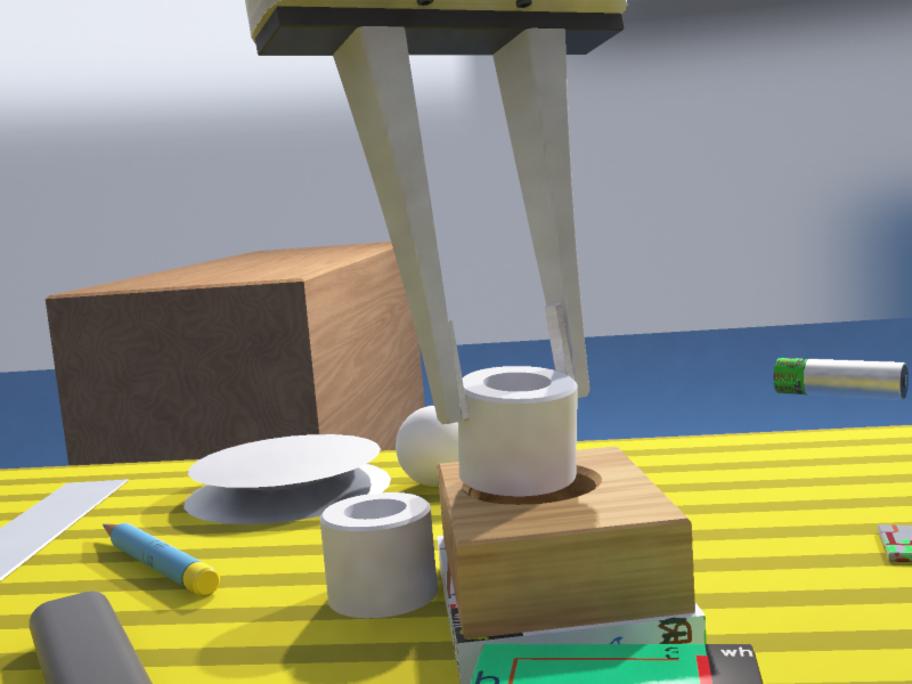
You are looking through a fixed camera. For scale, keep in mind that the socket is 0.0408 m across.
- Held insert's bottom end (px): (517, 472)
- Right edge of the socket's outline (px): (595, 478)
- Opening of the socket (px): (531, 482)
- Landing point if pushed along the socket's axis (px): (517, 484)
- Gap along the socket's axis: 0.37 cm
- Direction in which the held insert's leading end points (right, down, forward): [0.01, 0.97, 0.25]
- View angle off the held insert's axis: 68°
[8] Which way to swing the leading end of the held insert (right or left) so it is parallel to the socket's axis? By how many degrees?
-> 4° right
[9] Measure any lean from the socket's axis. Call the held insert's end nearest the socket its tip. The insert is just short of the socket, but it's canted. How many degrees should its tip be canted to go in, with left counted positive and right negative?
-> -4°
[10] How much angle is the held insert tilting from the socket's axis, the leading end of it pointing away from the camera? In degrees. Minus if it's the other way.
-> 6
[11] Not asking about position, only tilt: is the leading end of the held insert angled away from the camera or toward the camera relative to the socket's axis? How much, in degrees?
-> 6° away
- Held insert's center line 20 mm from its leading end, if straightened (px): (512, 411)
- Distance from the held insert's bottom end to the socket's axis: 0.45 cm
